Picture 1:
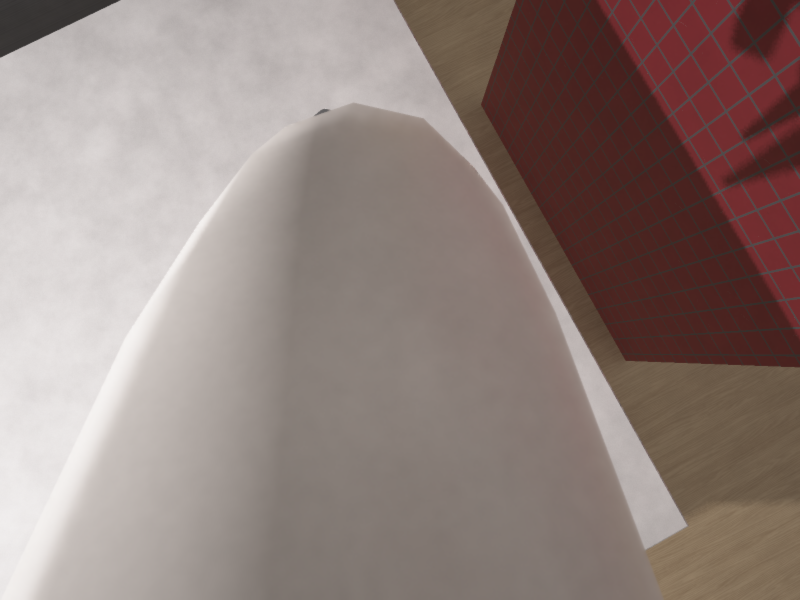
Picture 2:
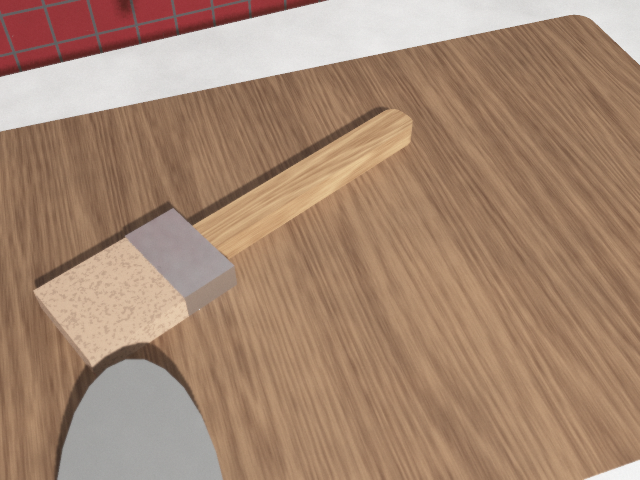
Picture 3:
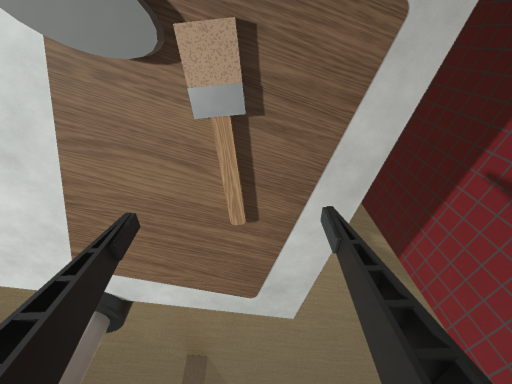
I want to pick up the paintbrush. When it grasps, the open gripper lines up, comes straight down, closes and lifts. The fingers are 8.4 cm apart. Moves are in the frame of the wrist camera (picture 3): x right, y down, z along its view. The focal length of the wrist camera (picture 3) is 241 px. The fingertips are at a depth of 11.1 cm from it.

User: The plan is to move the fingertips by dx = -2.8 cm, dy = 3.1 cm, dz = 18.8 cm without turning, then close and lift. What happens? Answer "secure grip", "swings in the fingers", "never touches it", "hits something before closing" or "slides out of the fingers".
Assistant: never touches it

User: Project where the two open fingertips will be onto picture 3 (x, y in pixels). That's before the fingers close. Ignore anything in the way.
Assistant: (190, 227) and (257, 225)
